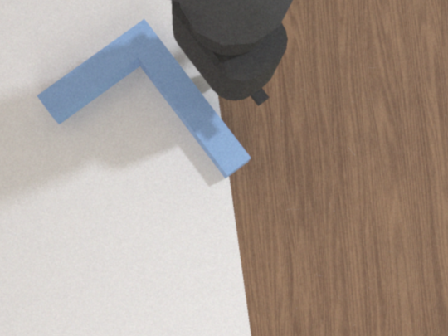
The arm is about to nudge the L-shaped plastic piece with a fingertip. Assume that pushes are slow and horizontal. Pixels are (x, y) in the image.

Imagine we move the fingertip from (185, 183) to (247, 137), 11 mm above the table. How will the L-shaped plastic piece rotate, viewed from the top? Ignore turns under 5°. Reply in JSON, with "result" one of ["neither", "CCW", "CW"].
{"result": "CCW"}
